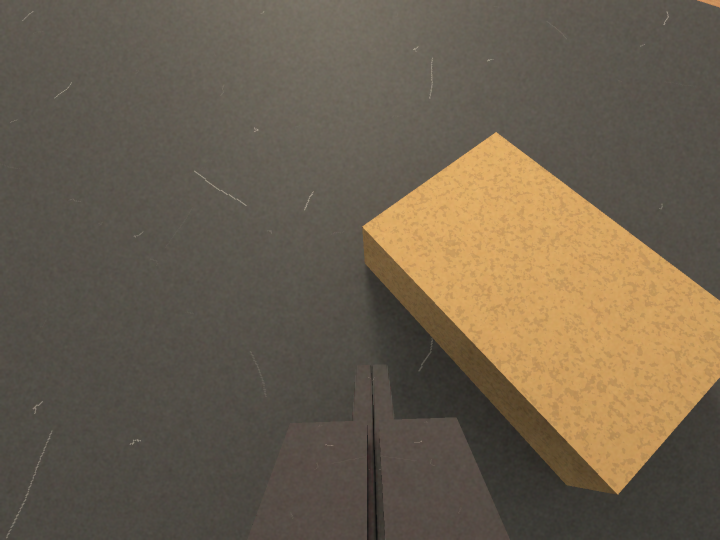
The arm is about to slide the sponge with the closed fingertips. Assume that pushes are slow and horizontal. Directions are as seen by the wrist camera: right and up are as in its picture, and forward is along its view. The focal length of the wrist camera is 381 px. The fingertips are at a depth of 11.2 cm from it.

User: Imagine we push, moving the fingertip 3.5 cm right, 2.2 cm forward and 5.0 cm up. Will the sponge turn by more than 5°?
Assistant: Yes

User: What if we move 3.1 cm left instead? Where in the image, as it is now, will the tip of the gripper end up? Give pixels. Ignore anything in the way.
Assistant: (269, 399)

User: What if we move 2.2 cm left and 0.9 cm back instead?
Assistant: (294, 410)

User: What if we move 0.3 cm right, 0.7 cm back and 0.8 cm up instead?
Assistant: (385, 379)

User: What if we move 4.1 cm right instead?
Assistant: (513, 399)

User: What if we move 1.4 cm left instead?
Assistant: (325, 399)
